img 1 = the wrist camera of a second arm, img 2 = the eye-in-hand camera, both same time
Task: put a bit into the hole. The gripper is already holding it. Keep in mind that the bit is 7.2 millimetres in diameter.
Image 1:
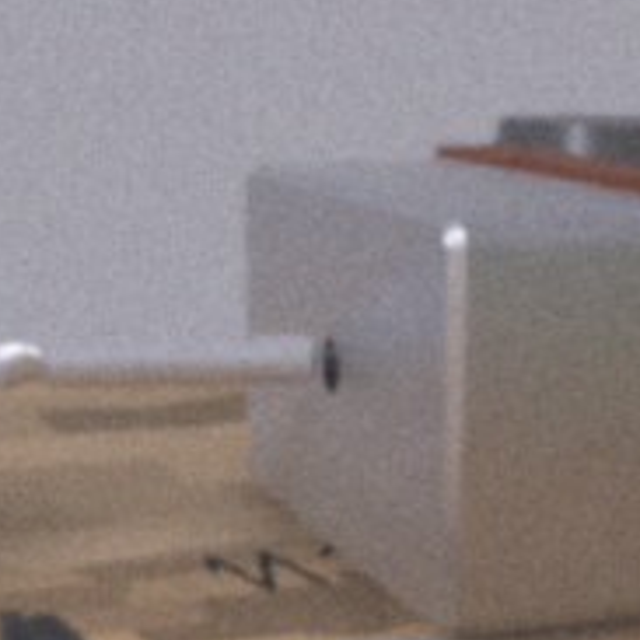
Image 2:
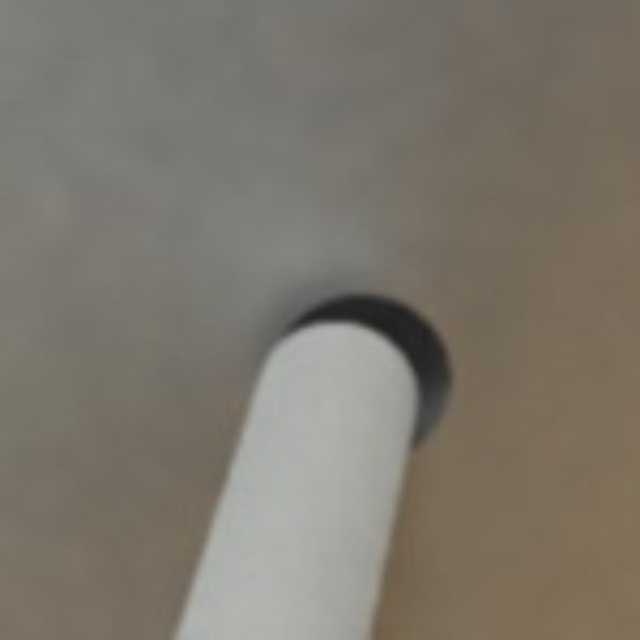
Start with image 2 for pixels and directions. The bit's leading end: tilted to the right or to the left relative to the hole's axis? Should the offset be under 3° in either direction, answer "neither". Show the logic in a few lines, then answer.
Leading end at [339, 389]
20 mm back along its center line: [285, 594]
If it were straight, that would be at [355, 548]
The difference has a component of 74.6 px to the left
At about 25.22 px/mm, that's 74.6 / 25.22 = 3.0 mm
Its rear end leans asin(3.0 / 20) = 9° that way, so its leading end points to the right
=> Right
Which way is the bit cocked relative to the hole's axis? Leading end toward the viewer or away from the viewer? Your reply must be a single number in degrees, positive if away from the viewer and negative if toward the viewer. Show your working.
Leading end at [339, 389]
20 mm back along its center line: [285, 594]
If it were straight, that would be at [355, 548]
The difference has a component of 41.5 px away from the viewer
At about 23.38 px/mm, that's 41.5 / 23.38 = 1.8 mm
Its rear end leans asin(1.8 / 20) = 5° that way, so its leading end points toward the viewer
=> -5
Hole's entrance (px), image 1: [330, 366]
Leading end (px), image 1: [313, 360]
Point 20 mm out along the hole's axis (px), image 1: [200, 374]
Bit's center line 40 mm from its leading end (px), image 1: [42, 364]
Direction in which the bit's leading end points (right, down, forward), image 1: [1.00, -0.02, -0.03]
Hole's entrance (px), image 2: [361, 380]
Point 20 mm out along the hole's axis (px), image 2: [379, 535]
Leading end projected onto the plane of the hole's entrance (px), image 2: [337, 372]
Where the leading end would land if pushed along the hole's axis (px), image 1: [329, 359]
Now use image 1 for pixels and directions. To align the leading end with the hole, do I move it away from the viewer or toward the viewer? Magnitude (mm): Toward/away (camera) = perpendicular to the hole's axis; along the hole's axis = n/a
Toward, 0.4 mm
